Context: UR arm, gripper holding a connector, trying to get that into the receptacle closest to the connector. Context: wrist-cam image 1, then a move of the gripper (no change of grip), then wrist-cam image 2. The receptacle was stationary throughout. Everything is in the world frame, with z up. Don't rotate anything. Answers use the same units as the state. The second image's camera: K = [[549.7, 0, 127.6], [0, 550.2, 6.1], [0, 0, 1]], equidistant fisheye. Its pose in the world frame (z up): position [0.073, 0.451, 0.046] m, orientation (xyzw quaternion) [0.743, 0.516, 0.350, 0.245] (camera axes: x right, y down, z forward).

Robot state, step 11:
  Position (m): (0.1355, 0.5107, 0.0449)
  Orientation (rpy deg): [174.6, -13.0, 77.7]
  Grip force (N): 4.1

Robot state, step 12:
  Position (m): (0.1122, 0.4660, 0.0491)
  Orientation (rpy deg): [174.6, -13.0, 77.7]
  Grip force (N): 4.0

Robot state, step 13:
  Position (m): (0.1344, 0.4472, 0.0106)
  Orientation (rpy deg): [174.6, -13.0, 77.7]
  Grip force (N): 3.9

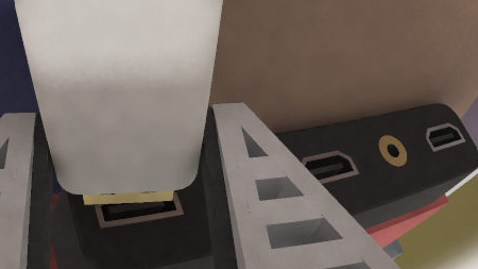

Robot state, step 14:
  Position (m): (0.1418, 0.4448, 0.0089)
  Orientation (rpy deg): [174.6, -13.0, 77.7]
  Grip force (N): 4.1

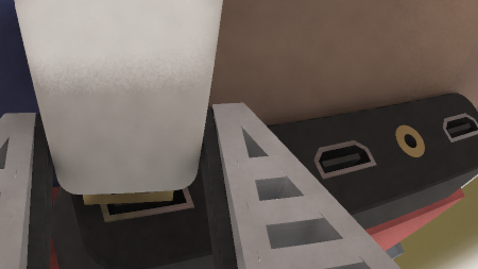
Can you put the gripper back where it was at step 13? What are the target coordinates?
(0.1344, 0.4472, 0.0106)
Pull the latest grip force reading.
4.1 N
